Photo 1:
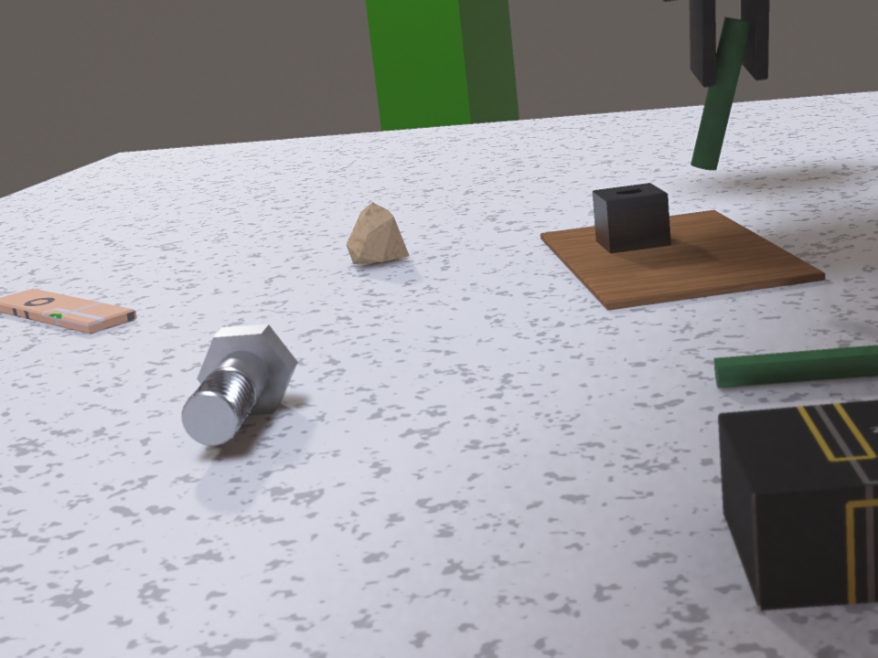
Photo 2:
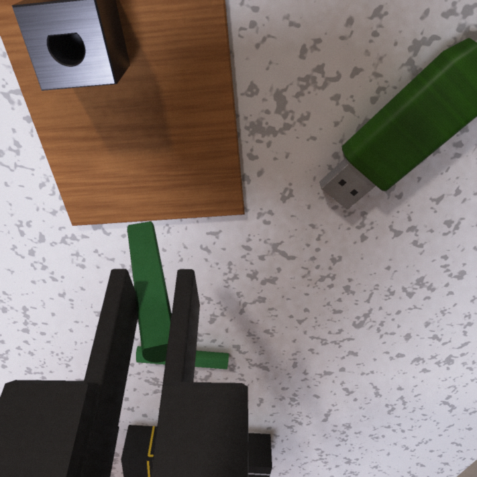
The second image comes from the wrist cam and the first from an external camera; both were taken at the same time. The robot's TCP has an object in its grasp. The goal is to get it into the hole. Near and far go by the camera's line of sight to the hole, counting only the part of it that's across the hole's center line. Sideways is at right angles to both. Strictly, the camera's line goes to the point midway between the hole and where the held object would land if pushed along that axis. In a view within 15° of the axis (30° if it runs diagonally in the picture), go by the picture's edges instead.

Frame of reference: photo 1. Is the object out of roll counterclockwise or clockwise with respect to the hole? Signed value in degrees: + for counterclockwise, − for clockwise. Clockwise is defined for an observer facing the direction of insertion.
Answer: -4
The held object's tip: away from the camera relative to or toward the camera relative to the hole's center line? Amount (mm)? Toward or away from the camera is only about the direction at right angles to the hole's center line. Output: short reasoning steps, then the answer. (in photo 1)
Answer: Photo 1: tip at (703, 167), hole at (629, 191)
Photo 2: tip at (140, 228), hole at (66, 47)
Let g be the gap along the axis, d the offset away from photo 1's camera, and s the offset to the right in photo 1
s ≈ 21.1 mm
In photo 1 it looks 4.7 mm out along the axis: 0.98 g + 0.19 d - 0.01 s = 4.7
In photo 2 it looks 42.5 mm across the axis (down is positive): -0.73 d + 0.68 s = 42.5
Solving: g = 12.5 mm, d = -38.6 mm
Answer: Toward, 38.6 mm
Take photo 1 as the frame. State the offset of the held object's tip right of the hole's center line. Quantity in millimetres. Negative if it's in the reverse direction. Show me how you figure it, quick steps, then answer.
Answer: Tip at (703, 167), hole at (629, 191)
Gap along the axis ≈ 12.4 mm
Pushed straight in, it lands at (706, 212)
Its miss has a component of 75.1 px right
Scale that way ≈ 3.57 px/mm
Offset = 75.1 / 3.57 = 21.0 mm
Answer: +21.0
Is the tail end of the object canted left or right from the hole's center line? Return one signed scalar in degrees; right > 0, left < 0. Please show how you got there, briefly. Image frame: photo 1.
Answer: Tip at (703, 167)
30 mm back along its center line: (730, 54)
If it were straight, that would be at (697, 53)
The difference has a component of 32.5 px right
At about 3.94 px/mm, that's 32.5 / 3.94 = 8.2 mm
Its tail end leans asin(8.2 / 30) = 16° that way, so its tip points left
Answer: +16
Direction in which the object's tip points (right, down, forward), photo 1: [-0.16, 0.93, 0.33]
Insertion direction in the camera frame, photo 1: [0.11, 0.95, 0.28]
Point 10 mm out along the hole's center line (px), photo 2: (51, 59)
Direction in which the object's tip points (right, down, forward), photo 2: [-0.25, -0.63, 0.74]
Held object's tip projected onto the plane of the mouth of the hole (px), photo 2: (148, 203)
